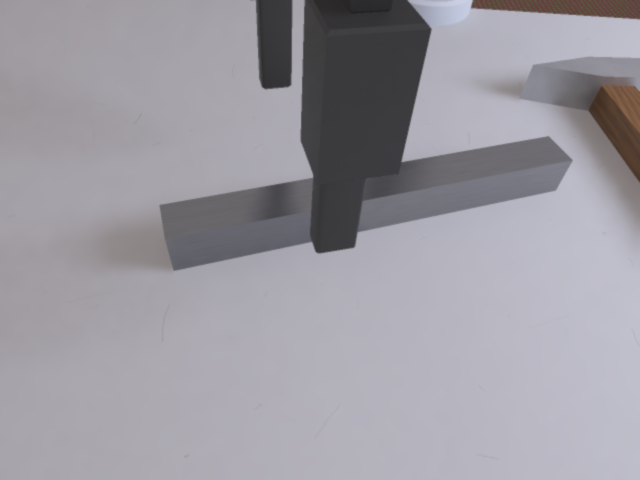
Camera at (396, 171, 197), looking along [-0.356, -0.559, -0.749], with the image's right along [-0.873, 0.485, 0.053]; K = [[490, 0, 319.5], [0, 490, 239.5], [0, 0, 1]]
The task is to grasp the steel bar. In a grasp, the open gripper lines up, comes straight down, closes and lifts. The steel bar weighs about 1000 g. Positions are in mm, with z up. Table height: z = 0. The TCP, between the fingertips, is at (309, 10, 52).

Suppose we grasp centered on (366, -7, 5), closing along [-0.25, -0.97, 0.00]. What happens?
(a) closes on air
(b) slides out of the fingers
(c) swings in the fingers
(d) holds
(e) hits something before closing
c
